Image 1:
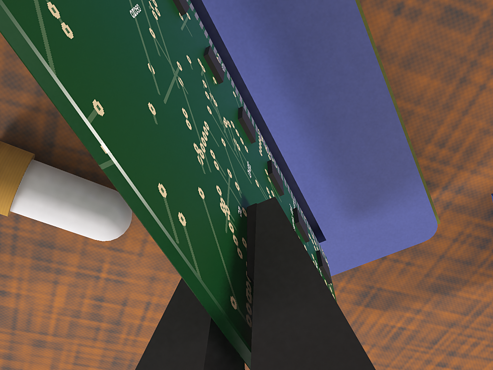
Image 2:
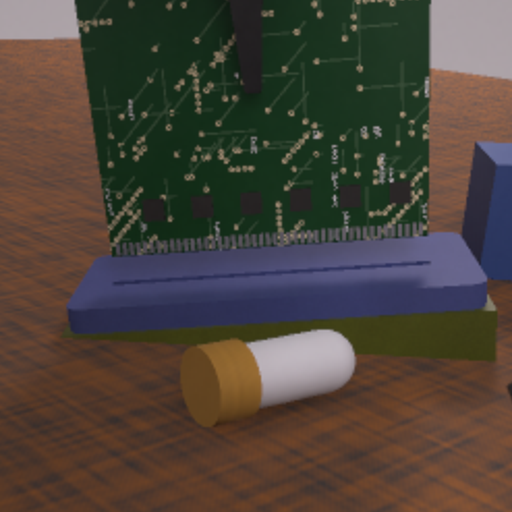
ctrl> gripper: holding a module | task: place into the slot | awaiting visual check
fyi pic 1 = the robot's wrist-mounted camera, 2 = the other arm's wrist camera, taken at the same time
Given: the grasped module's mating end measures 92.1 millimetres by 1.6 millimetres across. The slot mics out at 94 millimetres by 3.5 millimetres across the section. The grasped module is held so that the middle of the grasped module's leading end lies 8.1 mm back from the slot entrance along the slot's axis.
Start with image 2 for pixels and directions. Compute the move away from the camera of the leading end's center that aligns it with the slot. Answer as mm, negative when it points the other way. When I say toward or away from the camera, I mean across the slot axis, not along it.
0
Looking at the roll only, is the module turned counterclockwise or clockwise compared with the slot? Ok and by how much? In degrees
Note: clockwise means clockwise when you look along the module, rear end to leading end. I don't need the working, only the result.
0°
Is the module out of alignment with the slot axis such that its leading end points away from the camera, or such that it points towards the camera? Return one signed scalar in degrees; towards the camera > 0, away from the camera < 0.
0
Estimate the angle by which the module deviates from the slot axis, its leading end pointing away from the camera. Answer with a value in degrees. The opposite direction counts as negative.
0
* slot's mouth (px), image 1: (248, 105)
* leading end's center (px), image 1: (249, 119)
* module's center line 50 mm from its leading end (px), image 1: (251, 252)
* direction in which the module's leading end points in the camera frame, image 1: [0.00, -0.50, 0.86]
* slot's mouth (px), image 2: (269, 273)
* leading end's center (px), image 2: (268, 246)
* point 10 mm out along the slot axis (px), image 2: (267, 239)
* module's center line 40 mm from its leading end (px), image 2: (258, 101)
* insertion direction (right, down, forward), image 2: [0.08, 0.88, 0.46]
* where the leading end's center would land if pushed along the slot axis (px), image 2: (270, 273)
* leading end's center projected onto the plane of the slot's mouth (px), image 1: (249, 106)
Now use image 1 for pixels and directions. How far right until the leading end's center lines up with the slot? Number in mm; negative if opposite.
0
